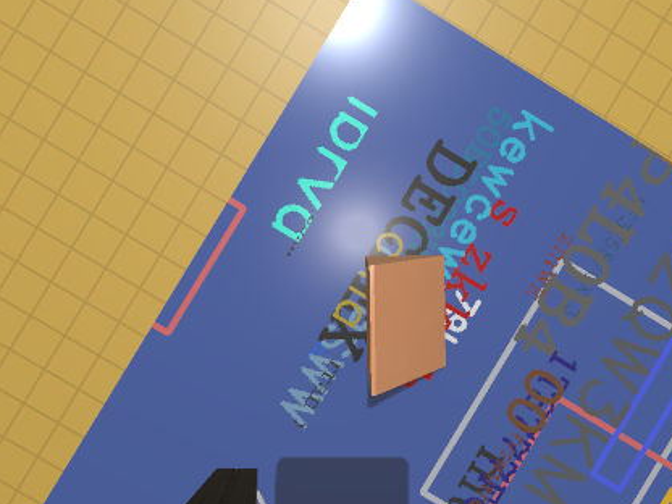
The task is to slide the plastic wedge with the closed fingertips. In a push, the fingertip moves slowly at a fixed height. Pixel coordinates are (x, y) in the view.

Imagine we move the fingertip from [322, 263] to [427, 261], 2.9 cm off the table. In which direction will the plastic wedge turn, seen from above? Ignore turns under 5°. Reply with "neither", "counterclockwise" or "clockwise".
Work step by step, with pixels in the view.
In the view, it goes mostly right.
The center of mass is at [396, 316]. Projected to the push's height, it's at [399, 322].
The push's line passes above the center of mass.
Pushing right, above the center of mass, turns it clockwise.
Answer: clockwise
